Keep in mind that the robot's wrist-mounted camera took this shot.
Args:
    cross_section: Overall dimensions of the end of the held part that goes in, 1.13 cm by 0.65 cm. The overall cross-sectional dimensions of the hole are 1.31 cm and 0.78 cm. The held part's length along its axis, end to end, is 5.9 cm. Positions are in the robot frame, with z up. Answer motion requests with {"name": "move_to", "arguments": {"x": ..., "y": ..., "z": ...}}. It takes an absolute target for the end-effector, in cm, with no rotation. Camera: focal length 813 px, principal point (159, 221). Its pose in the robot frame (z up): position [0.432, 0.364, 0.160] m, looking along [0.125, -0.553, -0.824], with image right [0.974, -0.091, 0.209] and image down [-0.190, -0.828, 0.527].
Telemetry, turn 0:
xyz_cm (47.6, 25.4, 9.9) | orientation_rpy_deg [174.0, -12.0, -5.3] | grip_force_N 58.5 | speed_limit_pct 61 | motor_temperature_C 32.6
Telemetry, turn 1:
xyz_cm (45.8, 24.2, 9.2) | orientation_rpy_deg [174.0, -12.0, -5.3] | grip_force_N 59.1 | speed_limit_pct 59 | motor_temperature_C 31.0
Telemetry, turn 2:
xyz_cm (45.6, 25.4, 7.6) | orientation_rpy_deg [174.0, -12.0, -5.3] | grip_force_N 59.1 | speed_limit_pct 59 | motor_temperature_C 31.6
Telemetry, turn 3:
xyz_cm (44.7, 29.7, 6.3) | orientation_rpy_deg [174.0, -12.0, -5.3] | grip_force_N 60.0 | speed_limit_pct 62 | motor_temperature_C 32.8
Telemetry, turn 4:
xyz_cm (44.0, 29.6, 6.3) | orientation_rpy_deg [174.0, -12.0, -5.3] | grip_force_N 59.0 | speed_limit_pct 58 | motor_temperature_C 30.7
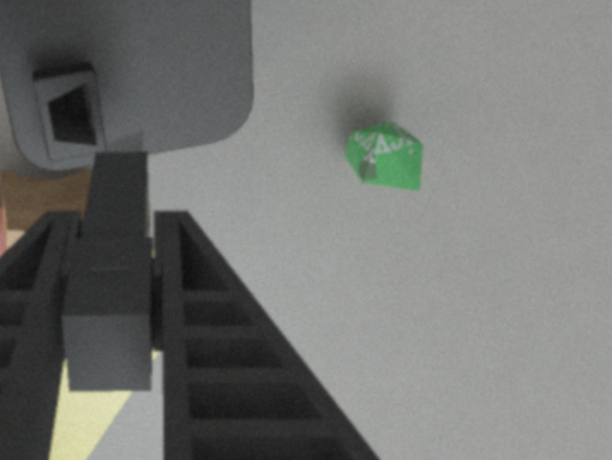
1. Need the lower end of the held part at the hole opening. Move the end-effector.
{"name": "move_to", "arguments": {"x": 43.2, "y": 30.2, "z": 5.6}}
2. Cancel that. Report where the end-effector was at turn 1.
(45.8, 24.2, 9.2)
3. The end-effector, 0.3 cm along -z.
{"name": "move_to", "arguments": {"x": 44.0, "y": 29.6, "z": 6.0}}
